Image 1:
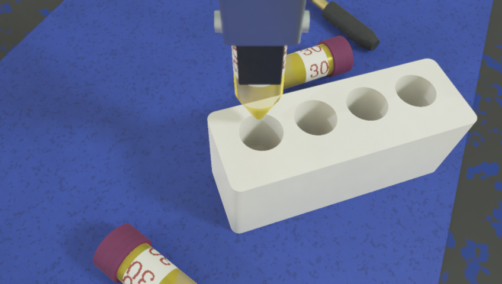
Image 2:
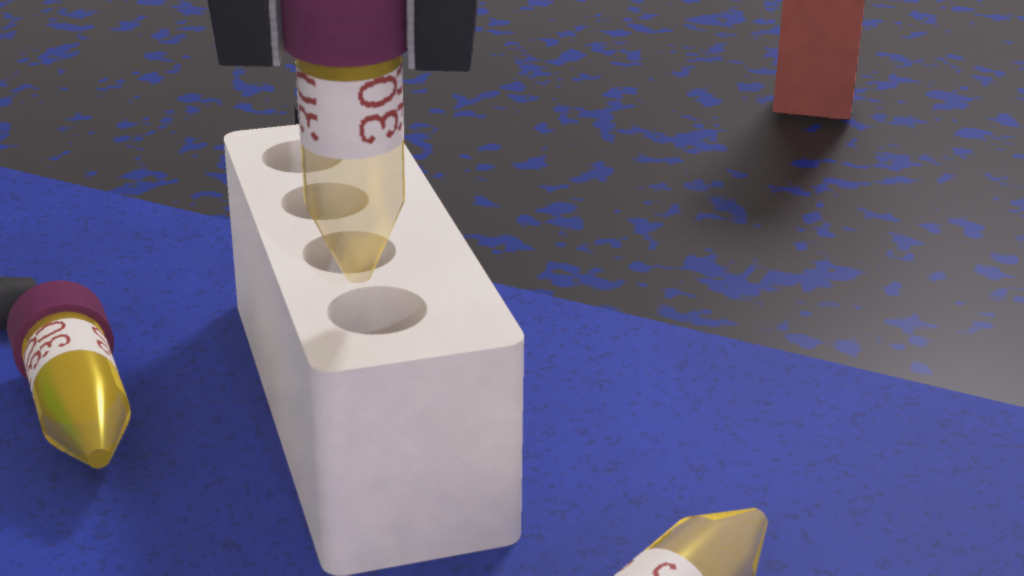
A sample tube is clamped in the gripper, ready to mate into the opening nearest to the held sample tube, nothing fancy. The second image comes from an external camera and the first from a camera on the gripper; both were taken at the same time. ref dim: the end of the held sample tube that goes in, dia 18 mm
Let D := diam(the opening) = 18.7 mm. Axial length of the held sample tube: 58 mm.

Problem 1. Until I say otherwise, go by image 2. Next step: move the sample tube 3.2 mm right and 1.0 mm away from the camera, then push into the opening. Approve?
Not yet. Swing the sample tube's upper end 2.5° away from the camera, pivoting on its tip. Then make that move, and push it straight in.
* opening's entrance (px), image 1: [261, 131]
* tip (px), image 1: [258, 114]
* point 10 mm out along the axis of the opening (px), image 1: [262, 117]
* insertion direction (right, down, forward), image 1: [-0.04, 0.54, 0.84]
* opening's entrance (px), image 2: [377, 309]
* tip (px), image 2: [358, 277]
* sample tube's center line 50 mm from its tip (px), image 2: [346, 19]
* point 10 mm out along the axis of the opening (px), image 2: [375, 262]
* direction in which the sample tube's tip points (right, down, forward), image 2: [-0.01, 0.86, 0.51]
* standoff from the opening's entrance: 7.6 mm
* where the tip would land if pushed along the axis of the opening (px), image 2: [359, 313]
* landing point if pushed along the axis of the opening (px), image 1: [257, 125]
